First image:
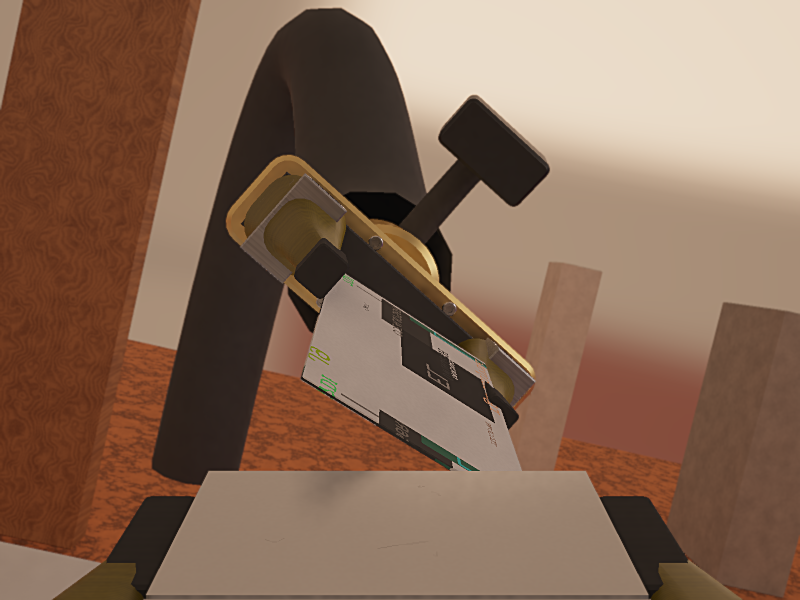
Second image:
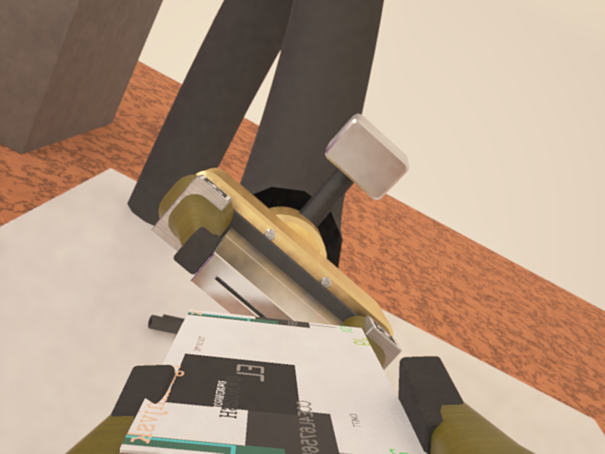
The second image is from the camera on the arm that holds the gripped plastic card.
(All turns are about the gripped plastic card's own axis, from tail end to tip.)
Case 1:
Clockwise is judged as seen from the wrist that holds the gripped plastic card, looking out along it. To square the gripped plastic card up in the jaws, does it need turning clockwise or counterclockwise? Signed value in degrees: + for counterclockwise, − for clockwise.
9
